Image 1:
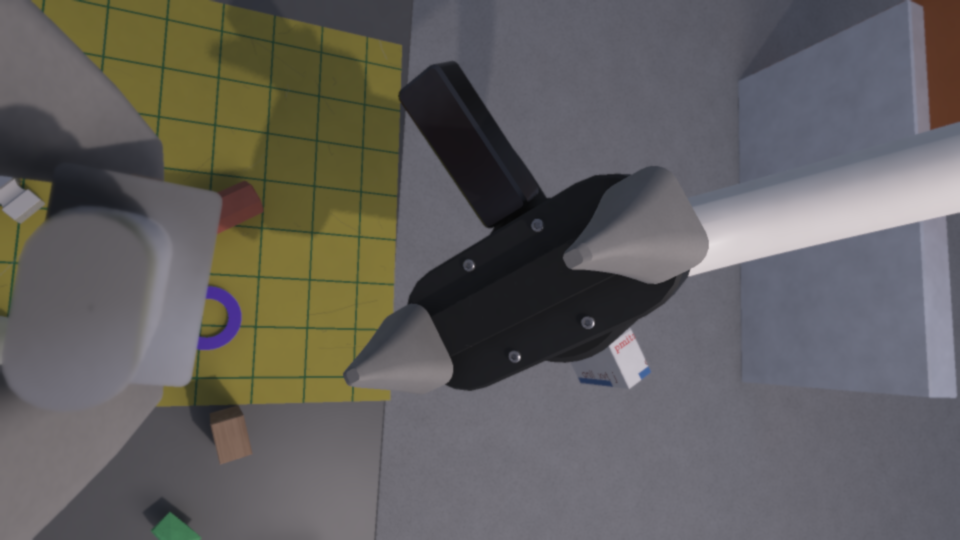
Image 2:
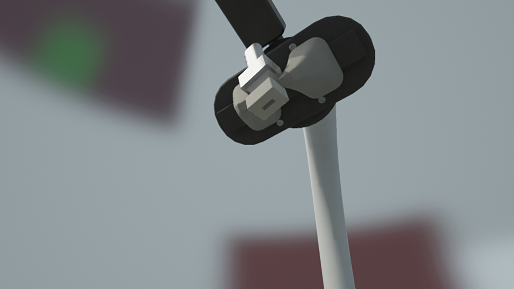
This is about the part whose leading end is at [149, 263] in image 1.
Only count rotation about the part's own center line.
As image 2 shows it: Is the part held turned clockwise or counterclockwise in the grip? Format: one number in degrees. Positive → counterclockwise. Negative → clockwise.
9
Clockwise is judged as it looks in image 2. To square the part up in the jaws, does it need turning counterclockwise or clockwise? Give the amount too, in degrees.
clockwise, 9°
